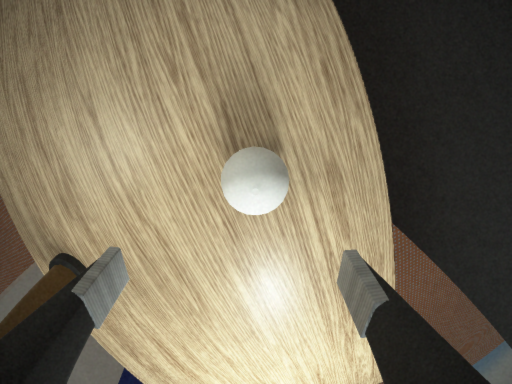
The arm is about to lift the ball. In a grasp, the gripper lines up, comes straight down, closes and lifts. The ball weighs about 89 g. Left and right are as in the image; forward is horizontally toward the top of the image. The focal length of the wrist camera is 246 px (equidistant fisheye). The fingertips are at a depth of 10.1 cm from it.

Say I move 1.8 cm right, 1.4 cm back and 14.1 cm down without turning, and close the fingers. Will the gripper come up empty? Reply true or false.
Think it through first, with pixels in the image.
Open fingertips: (209, 193) and (309, 193)
Their height above the table: 3.5 cm
Way in: clear.
The fingers overlap it by 3.0 cm from their tips.
Width at the pads: 6.4 cm
Once gripped, the pads press on it about 15° from head-on.
Weight: about 89 g
Center of mass: (255, 180), 1.2 cm horizontally from the middle of where it's gripped
The pads can hold that.
Answer: false

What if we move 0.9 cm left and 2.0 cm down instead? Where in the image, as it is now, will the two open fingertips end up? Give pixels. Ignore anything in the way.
(126, 241) and (310, 245)

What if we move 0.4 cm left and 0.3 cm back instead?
(119, 267) and (329, 272)

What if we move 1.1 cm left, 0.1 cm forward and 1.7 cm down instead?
(120, 243) and (309, 247)

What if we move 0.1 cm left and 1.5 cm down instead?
(135, 247) and (328, 249)
